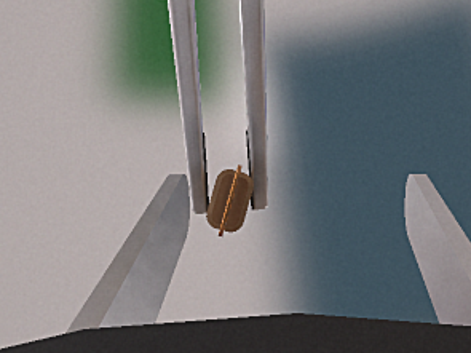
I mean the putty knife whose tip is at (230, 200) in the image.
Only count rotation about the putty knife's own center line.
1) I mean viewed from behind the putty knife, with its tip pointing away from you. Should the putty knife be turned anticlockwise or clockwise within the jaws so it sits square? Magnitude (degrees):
19.4° clockwise
